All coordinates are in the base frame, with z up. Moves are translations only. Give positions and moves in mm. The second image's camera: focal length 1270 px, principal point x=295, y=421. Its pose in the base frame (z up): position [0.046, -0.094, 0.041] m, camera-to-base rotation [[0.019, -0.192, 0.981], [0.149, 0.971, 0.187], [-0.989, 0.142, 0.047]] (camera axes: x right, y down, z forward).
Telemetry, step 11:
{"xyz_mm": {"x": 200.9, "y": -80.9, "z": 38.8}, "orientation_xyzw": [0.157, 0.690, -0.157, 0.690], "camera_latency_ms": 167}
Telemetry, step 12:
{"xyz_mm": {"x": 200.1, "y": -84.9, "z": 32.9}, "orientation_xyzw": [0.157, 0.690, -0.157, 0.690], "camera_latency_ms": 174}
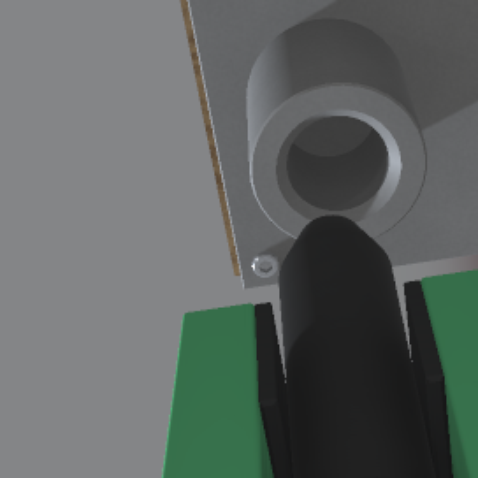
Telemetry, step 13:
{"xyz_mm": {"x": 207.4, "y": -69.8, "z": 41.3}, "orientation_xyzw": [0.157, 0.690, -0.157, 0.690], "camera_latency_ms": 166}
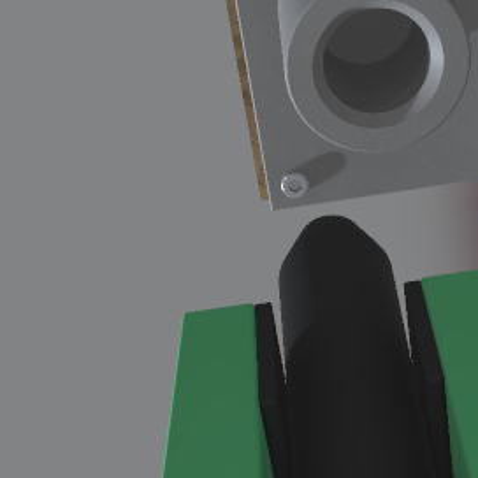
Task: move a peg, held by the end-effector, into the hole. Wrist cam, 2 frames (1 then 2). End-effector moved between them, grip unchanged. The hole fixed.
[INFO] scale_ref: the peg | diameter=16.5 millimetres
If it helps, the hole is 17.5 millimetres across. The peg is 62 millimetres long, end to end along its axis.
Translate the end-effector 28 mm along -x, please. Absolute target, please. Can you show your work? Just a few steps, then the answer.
Now at {"x": 207.4, "y": -69.8, "z": 41.3}
Move by {"x": -28.0, "y": 0.0, "z": 0.0}
x: 207.4 - 28.0 = 179.4
y: -69.8 + 0.0 = -69.8
z: 41.3 + 0.0 = 41.3
So: {"x": 179.4, "y": -69.8, "z": 41.3}
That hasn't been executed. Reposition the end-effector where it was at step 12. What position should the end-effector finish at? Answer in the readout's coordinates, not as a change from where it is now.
{"x": 200.1, "y": -84.9, "z": 32.9}
